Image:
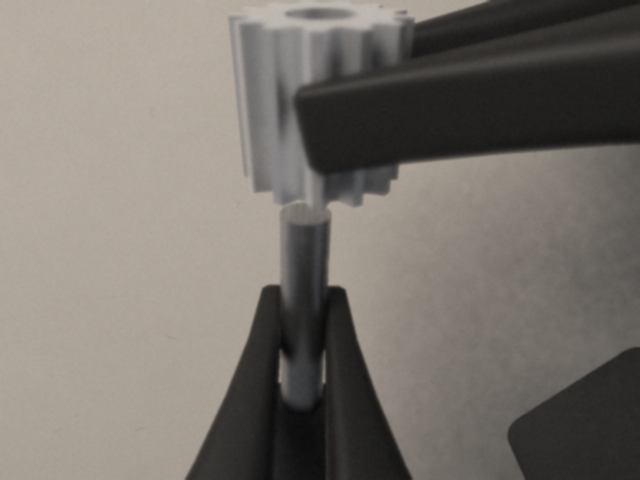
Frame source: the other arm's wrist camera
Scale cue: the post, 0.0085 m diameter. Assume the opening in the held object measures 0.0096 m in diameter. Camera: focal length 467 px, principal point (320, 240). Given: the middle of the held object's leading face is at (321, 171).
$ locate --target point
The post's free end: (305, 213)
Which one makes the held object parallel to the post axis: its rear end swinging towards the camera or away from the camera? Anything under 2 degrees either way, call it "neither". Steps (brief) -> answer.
If it were straight, the held object would be seen about 69° from end-on
It's seen about 64° from end-on
Its rear end leans 69 - 64 = 5° towards the camera, so its leading end points away from the camera
So: away
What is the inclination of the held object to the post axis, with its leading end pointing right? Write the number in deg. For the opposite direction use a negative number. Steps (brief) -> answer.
Leading end at (321, 171)
20 mm back along its center line: (321, 33)
If it were straight, that would be at (326, 31)
The difference has a component of 4.8 px left
At about 7.51 px/mm, that's 4.8 / 7.51 = 0.6 mm
Its rear end leans asin(0.6 / 20) = 2° that way, so its leading end points right
So: 2
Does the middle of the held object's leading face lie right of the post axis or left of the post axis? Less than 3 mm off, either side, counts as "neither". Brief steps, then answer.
Leading end at (321, 171), post at (305, 213)
Gap along the axis ≈ 7.4 mm
Pushed straight on, it lands at (319, 214)
Its miss has a component of 13.7 px right
Scale that way ≈ 6.12 px/mm
Offset = 13.7 / 6.12 = 2.2 mm
So: neither
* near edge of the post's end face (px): (305, 225)
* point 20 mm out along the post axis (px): (308, 87)
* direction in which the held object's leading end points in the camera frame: [0.00, 0.83, 0.56]
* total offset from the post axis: 2.3 mm
